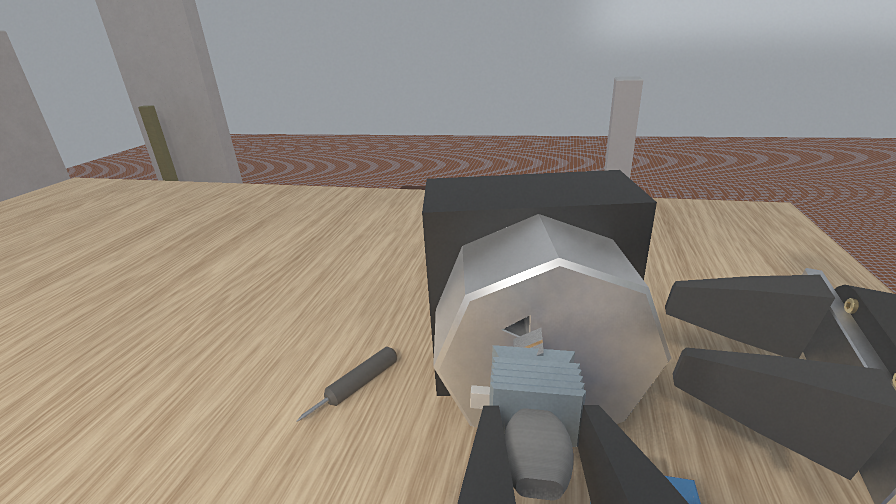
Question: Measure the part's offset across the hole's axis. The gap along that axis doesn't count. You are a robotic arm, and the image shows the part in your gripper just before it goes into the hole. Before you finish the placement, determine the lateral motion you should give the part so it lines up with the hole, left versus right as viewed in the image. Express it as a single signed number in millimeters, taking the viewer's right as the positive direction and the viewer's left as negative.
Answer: -2.5 mm

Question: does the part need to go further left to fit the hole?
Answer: yes

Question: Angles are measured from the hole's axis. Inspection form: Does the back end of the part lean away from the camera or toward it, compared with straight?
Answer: The back end leans 9° toward the camera.

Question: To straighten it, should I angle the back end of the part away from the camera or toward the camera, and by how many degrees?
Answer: Away from the camera, 9 degrees

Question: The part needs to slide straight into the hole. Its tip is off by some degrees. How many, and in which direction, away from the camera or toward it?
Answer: 9 degrees, away from the camera.

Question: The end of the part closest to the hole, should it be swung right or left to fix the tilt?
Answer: It should be swung left.

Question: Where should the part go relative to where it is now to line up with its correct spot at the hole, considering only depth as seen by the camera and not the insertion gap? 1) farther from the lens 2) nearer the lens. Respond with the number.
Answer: 1

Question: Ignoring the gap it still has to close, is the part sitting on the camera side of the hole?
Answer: Yes
